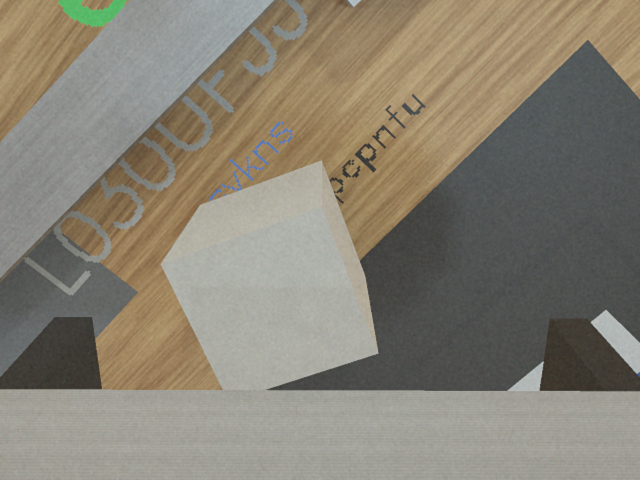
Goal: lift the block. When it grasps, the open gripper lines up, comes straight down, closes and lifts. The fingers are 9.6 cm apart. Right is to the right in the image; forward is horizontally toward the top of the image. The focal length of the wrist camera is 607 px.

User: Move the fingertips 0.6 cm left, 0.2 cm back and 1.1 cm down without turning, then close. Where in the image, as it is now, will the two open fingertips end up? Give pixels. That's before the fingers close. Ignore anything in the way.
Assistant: (92, 337) and (501, 339)

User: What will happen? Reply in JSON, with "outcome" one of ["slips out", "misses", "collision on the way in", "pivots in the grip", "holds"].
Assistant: {"outcome": "misses"}

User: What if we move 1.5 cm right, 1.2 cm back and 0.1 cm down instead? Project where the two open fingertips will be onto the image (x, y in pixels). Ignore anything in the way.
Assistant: (172, 399) and (600, 400)

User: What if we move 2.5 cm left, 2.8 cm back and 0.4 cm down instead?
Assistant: (14, 448) and (418, 450)

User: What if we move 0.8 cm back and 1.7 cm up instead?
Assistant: (73, 435) and (567, 437)

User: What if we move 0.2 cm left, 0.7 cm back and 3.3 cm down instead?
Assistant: (135, 314) and (488, 315)
